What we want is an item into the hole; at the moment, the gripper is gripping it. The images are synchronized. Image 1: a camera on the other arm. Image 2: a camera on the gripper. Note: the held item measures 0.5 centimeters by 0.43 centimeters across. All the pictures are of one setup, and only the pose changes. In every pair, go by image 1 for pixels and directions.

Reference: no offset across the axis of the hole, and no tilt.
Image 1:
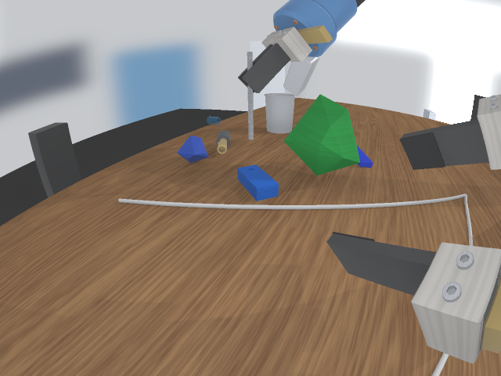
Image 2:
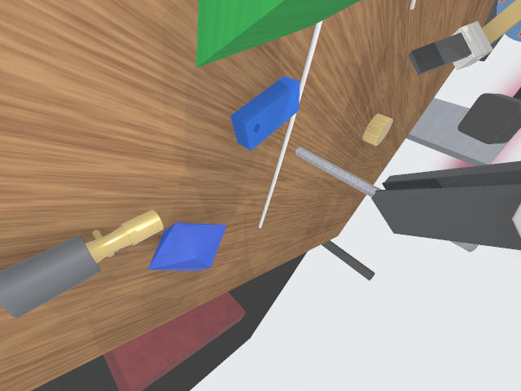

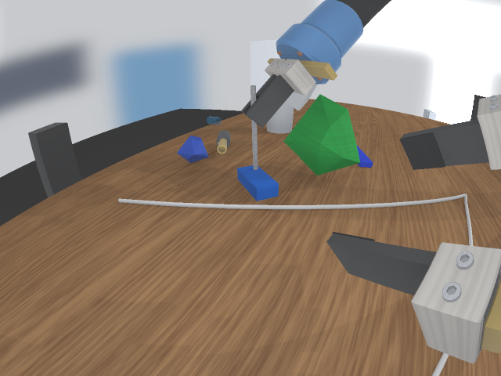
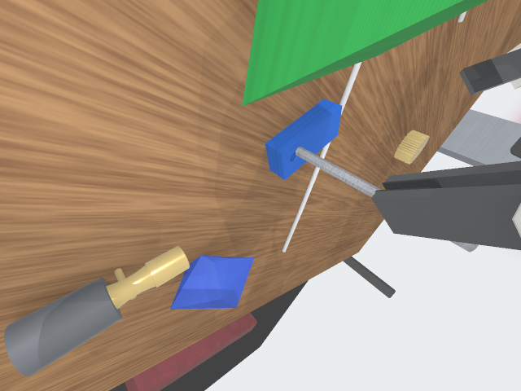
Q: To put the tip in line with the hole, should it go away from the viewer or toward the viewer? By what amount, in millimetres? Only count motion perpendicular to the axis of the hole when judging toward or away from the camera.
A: away, 1.2 mm

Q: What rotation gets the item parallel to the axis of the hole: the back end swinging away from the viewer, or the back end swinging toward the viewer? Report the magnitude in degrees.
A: away, 4°

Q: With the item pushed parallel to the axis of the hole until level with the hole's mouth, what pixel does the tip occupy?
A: [255, 169]
